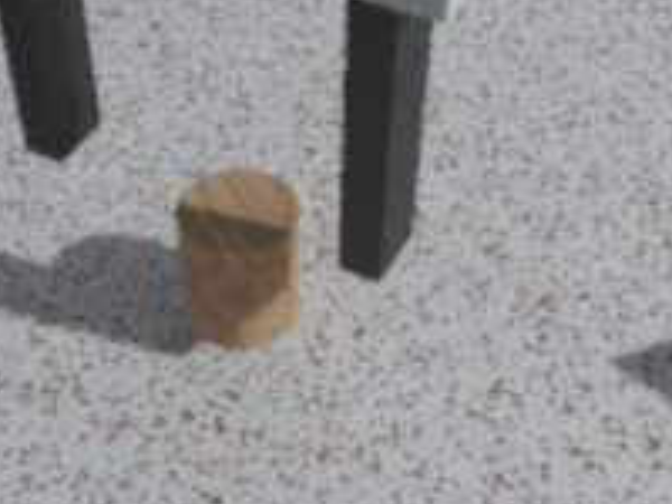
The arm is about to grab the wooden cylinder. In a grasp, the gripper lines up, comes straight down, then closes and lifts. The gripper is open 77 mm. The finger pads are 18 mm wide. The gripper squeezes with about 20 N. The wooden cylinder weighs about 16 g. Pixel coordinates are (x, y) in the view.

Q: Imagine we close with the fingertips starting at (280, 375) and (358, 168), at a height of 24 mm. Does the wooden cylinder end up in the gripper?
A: No.
